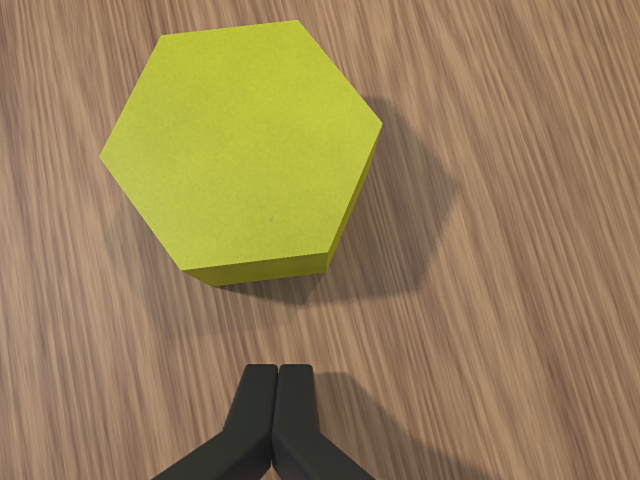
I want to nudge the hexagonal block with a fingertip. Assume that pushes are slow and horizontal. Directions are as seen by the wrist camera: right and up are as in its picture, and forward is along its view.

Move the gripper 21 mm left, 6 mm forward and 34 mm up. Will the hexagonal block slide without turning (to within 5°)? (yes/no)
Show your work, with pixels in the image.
The push goes from (279, 382) to (202, 251).
In the image, it goes mostly up.
The center of mass is at (250, 164). Projected to the push's height, it's at (253, 171).
The push's line passes left of the center of mass.
Pushing up, left of the center of mass, turns it clockwise.
Answer: no

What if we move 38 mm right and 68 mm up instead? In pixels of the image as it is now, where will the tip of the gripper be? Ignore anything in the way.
(424, 119)

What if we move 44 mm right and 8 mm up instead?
(450, 353)
